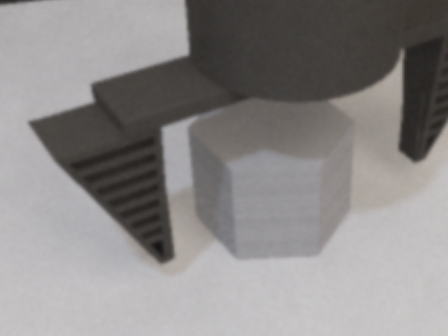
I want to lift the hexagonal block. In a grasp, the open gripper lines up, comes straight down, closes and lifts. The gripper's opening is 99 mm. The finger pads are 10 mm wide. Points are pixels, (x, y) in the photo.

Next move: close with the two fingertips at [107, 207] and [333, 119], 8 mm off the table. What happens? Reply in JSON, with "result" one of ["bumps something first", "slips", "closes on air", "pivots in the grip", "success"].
{"result": "slips"}
